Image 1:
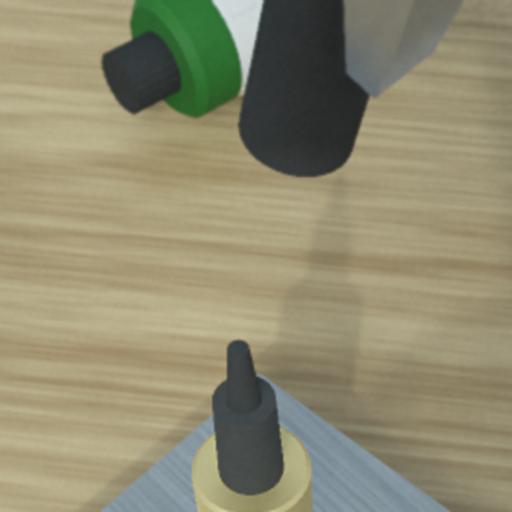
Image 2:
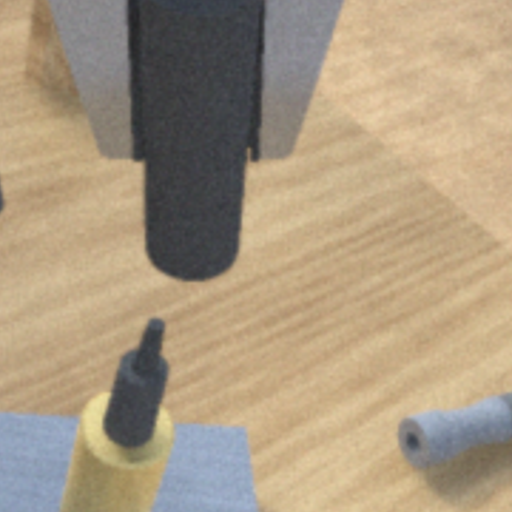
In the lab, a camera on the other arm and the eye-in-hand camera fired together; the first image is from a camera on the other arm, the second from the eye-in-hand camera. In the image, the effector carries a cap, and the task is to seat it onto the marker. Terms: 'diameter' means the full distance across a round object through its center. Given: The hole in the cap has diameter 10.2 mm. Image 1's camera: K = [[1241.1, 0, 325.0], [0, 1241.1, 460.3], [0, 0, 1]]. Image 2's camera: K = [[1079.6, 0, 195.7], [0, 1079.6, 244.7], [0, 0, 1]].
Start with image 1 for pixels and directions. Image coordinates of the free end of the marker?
(238, 348)
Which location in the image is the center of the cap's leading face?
(295, 134)
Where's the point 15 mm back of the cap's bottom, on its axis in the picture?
(325, 19)
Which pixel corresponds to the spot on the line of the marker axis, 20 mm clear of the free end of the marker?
(225, 228)
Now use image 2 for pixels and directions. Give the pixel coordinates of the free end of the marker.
(156, 324)
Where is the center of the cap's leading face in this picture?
(192, 246)
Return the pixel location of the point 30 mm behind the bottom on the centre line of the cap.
(197, 66)
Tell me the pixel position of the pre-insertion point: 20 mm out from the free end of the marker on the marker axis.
(183, 228)
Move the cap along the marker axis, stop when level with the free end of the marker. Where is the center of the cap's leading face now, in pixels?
(154, 376)
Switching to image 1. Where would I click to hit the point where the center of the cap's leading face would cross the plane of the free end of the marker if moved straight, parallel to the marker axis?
(302, 302)
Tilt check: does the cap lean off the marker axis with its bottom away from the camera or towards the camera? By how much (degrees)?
away, 4°
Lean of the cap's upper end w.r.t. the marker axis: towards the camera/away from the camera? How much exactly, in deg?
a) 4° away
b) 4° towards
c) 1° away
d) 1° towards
b
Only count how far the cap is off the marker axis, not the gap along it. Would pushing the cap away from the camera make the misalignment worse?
Yes
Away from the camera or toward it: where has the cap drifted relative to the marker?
Away from it
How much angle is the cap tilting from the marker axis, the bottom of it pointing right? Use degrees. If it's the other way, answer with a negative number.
-12
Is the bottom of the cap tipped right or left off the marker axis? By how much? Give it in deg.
left, 12°
